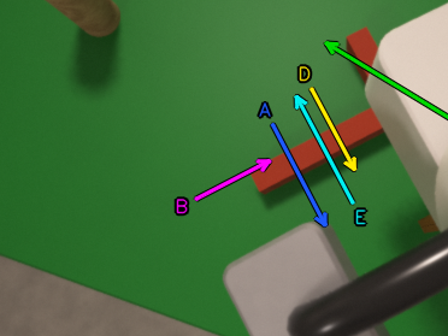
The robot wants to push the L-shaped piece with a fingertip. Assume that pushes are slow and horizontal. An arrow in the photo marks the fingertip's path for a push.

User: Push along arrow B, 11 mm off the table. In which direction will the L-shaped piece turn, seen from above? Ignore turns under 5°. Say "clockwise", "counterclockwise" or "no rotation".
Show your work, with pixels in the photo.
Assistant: The push goes from [196, 198] to [268, 161].
In the photo, it goes mostly right.
The center of mass is at [344, 120].
The push's line passes through the center of mass.
Pushing right, through the center of mass, slides it with almost no turn.
Answer: no rotation
